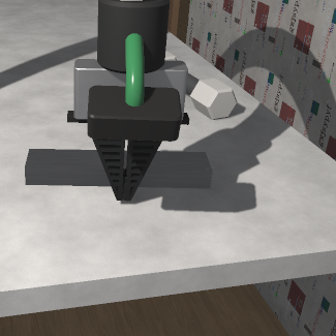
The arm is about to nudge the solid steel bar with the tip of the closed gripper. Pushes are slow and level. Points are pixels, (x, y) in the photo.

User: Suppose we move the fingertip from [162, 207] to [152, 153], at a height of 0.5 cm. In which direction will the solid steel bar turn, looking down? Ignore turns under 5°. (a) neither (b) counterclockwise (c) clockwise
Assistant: b
